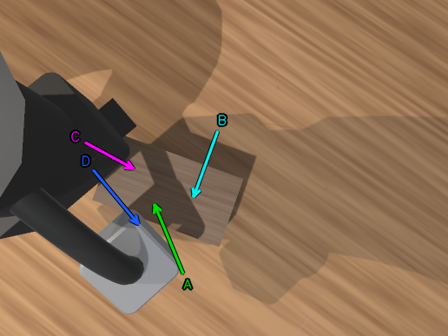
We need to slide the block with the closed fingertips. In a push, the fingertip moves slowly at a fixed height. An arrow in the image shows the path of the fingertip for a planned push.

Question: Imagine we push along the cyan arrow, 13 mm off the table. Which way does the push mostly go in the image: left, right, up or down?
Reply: down

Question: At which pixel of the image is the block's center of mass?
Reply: [171, 189]

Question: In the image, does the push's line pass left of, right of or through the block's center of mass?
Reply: Right of it

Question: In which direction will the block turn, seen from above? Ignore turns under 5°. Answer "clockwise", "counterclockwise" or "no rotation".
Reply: clockwise
